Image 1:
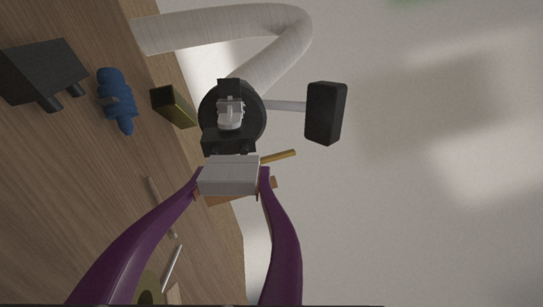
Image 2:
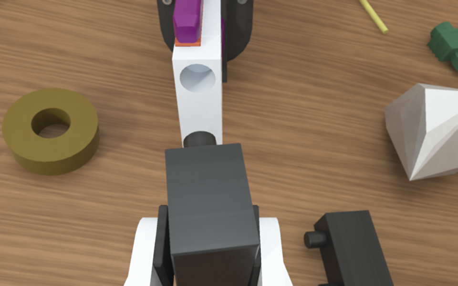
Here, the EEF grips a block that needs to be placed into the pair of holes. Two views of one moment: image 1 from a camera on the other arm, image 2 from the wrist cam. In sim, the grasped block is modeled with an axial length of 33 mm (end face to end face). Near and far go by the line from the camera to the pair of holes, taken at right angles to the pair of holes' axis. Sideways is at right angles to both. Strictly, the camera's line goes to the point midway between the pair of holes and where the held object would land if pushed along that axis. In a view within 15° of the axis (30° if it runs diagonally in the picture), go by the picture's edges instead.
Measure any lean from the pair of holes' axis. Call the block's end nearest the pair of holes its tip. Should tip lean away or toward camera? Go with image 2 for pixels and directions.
away
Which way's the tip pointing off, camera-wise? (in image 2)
Toward the camera.
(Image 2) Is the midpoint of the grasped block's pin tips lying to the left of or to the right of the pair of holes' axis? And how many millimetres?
right, 0.6 mm
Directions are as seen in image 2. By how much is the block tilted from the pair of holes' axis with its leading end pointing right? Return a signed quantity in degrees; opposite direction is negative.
-7.9
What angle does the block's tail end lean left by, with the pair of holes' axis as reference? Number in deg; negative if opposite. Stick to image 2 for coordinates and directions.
-7.9
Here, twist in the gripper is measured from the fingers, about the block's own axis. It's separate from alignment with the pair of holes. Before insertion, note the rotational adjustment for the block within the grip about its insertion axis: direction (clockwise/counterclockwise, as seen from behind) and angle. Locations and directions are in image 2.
Counterclockwise, 2.8°
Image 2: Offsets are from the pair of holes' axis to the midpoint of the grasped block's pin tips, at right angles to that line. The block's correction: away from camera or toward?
Toward the camera.
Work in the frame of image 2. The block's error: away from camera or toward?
Away from the camera.
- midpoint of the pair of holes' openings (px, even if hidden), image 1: (235, 161)
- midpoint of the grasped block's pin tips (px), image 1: (228, 153)
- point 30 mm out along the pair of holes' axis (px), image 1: (241, 144)
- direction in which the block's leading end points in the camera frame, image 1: [0.13, 0.57, -0.81]
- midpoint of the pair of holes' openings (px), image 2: (200, 114)
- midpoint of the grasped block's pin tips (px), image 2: (199, 166)
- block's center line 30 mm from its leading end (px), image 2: (212, 276)
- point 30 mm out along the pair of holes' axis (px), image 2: (195, 203)
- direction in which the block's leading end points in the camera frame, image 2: [-0.14, -0.80, 0.58]
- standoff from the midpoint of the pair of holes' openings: 12.2 mm
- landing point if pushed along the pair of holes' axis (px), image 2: (201, 134)
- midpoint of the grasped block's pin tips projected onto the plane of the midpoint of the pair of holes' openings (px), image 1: (225, 161)
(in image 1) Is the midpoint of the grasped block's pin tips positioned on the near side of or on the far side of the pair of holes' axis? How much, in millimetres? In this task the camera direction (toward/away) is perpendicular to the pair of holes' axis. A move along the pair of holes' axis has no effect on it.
far side, 3.1 mm
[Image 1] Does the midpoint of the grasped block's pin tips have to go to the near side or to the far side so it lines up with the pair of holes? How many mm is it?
near side, 3.1 mm
